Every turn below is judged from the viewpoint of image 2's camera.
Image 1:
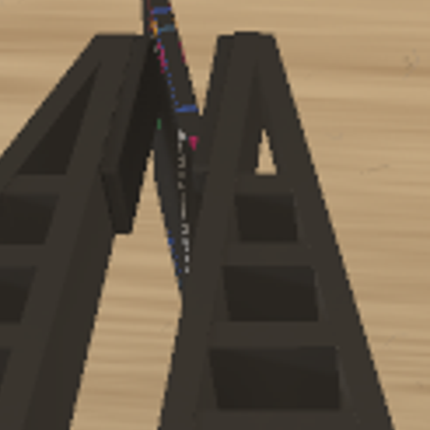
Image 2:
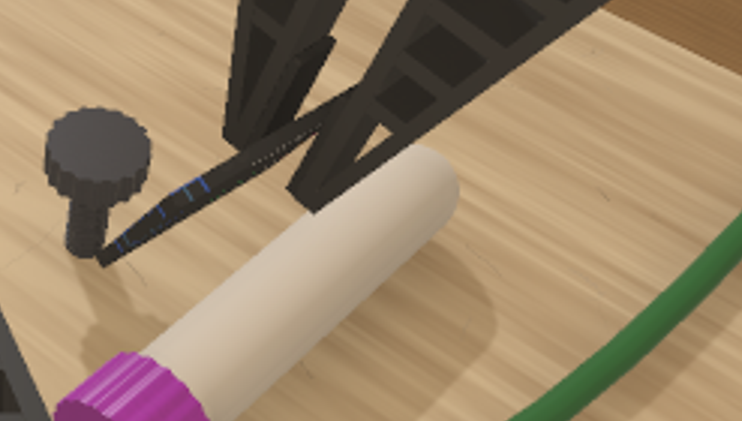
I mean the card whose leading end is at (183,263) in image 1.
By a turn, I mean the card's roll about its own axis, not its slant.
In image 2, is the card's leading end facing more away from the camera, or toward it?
toward
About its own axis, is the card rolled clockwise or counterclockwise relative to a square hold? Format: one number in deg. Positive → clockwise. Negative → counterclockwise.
+18
